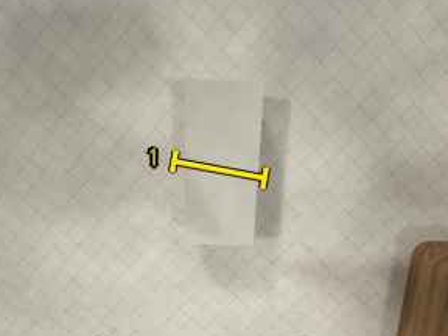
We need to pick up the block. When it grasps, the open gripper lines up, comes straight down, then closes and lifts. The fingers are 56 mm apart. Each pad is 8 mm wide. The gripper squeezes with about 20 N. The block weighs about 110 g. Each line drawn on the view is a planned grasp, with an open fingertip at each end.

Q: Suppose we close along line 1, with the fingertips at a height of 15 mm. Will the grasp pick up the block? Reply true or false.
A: true
